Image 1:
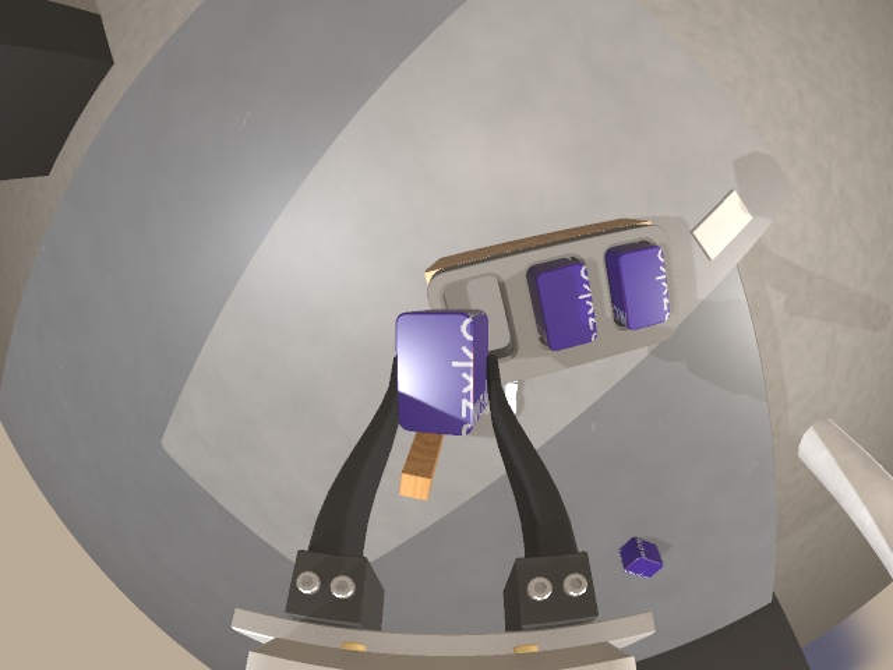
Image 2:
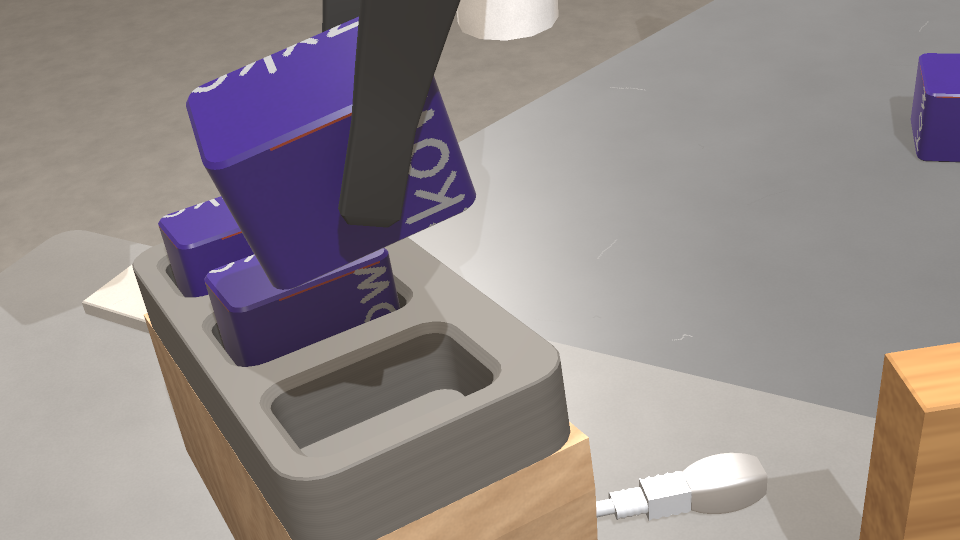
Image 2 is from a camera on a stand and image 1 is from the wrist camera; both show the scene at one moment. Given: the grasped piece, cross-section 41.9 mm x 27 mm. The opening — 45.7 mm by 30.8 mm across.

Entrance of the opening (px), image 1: (479, 322)
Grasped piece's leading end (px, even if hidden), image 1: (455, 360)
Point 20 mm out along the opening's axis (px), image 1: (482, 333)
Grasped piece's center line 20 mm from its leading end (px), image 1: (442, 369)
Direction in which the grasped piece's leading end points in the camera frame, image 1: [0.26, -0.09, 0.96]
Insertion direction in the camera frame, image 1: [0.01, -0.28, 0.96]
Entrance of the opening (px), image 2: (379, 383)
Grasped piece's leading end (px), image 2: (362, 210)
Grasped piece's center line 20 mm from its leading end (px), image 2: (326, 132)
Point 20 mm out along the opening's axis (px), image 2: (362, 306)
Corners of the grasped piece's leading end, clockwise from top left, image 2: (254, 215), (436, 134), (477, 205), (280, 294)
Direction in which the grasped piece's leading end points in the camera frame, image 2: [0.26, 0.68, 0.69]
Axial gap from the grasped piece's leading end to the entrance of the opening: 47.5 mm
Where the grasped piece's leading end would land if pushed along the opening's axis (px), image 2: (405, 411)
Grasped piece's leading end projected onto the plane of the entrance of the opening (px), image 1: (455, 329)

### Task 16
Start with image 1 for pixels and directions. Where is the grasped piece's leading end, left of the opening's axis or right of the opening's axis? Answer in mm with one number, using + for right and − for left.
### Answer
-13.4

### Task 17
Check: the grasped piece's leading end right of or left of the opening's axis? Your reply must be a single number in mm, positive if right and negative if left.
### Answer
-13.4

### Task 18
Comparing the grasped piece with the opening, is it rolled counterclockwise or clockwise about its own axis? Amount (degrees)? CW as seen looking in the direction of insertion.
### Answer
12.7° clockwise

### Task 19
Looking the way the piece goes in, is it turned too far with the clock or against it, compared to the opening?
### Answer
With it

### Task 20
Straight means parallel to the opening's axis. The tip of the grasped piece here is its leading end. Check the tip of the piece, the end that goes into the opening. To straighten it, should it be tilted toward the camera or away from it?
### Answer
Toward the camera

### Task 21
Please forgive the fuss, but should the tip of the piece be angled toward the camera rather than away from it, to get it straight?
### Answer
Yes

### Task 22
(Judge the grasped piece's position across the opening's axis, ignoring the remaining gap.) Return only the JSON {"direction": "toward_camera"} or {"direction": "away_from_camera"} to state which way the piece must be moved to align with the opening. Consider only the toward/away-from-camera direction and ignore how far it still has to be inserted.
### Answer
{"direction": "toward_camera"}

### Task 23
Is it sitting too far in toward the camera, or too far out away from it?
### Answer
Too far out away from it

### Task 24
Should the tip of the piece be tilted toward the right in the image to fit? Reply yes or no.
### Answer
no

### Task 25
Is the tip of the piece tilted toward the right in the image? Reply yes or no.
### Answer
yes

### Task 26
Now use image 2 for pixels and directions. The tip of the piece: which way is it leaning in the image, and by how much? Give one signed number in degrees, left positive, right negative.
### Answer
-9.7°
